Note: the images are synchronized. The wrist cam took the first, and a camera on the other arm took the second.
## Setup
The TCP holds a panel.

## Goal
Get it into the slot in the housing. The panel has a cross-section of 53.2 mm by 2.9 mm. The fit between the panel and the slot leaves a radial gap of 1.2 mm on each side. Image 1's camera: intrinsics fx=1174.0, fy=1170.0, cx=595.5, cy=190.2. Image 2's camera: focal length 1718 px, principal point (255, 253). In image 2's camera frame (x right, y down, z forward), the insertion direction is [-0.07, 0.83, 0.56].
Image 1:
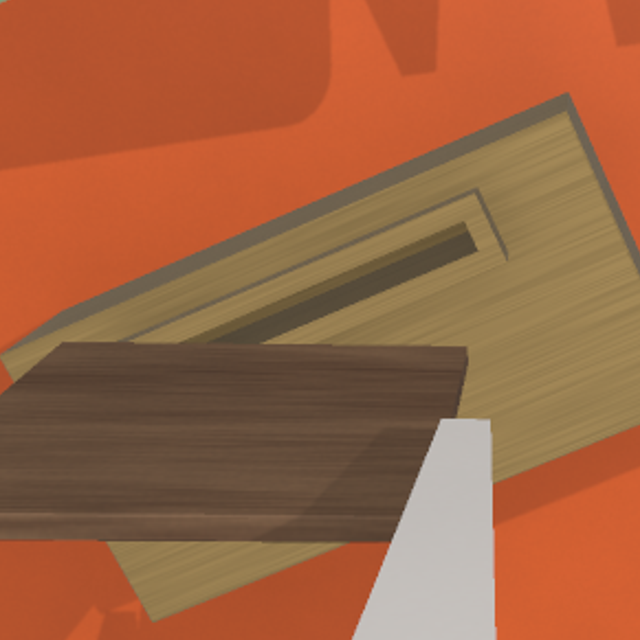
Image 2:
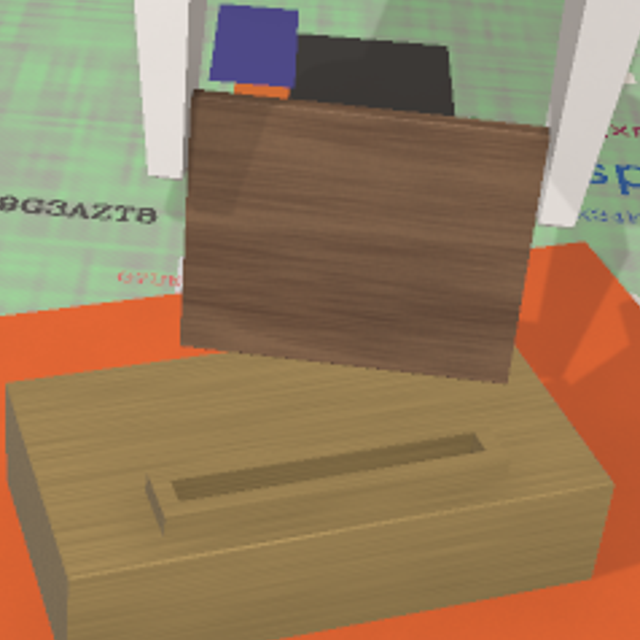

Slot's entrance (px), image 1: (305, 306)
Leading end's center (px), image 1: (267, 353)
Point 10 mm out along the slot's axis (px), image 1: (289, 328)
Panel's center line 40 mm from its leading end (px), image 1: (166, 500)
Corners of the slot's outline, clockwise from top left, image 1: (135, 361), (464, 220), (478, 251), (151, 390)
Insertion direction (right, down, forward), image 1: [-0.01, -0.21, 0.98]
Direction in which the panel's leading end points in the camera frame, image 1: [-0.02, -0.23, 0.97]
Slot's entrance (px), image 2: (331, 465)
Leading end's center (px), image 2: (342, 360)
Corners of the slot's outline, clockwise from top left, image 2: (170, 481), (474, 432), (486, 451), (178, 501)
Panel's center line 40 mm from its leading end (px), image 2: (366, 143)
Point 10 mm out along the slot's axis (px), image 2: (337, 419)
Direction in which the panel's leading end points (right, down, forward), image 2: [-0.06, 0.84, 0.54]
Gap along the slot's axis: 23.0 mm
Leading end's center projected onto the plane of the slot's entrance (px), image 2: (329, 469)
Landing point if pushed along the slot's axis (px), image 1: (307, 300)
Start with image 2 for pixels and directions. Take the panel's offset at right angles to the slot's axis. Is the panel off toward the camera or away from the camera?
toward the camera
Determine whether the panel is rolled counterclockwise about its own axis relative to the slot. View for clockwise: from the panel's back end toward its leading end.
No
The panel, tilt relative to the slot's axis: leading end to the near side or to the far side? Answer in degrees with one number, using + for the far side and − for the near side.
-1
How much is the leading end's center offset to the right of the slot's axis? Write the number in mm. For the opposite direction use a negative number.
-0.3
